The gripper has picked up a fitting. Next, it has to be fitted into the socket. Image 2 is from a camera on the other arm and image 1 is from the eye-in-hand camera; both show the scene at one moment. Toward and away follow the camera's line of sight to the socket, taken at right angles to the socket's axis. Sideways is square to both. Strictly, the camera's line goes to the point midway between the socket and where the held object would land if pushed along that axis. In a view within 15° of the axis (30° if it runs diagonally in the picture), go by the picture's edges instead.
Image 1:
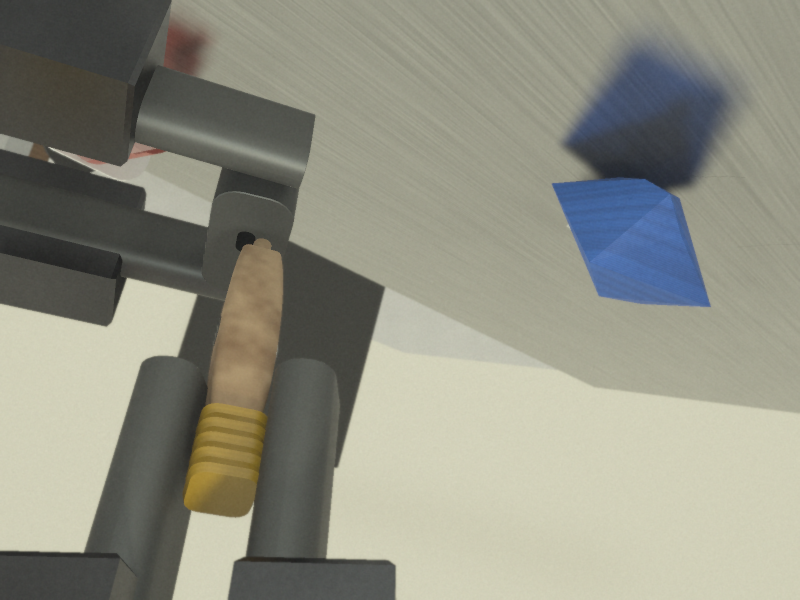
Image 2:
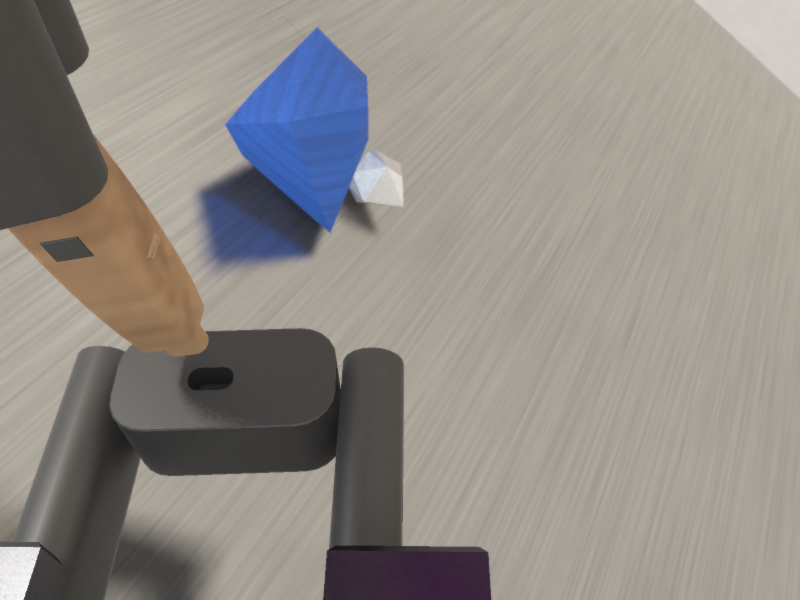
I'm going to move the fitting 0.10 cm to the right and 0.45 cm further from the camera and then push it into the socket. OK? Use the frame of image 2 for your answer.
Not yet. That move goes the wrong way. Tilt the fitting's back end 11° to the right and 6° nearer to the camera, pivoting on its tip. Roll it 3° anticlockwise, as seen from its back end. Shift the fitting 0.10 cm to the right and 0.45 cm nearer to the camera. Then push it straight in.
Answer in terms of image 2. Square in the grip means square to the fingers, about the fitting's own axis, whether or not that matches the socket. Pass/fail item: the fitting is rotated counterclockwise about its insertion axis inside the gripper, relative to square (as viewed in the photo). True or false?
False
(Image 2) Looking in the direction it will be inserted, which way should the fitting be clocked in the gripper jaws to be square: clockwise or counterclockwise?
Counterclockwise
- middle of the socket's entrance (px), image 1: (245,242)
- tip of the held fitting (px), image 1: (260,250)
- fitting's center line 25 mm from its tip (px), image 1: (248,325)
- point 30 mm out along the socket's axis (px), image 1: (221,352)
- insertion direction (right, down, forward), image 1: [0.02, -0.78, 0.63]
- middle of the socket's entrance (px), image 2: (210,378)
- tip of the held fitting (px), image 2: (188,345)
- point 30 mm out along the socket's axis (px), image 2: (155,247)
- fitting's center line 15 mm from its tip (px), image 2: (137,284)
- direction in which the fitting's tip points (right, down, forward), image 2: [0.23, 0.60, 0.77]
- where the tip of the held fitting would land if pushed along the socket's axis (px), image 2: (194,359)
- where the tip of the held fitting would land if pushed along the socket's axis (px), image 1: (263,237)
